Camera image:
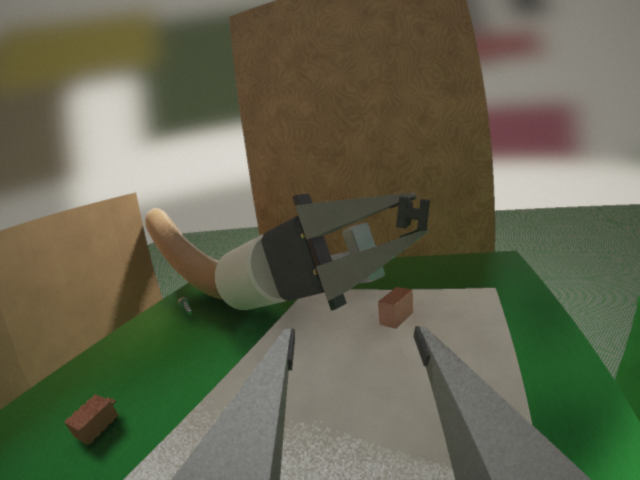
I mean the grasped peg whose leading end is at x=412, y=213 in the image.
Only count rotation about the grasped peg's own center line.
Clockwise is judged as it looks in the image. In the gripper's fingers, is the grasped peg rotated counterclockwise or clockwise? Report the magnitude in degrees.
clockwise, 27°

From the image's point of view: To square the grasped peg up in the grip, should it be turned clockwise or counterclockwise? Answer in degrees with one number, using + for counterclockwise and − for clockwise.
+27

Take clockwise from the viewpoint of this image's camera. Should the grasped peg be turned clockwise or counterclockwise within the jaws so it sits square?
counterclockwise
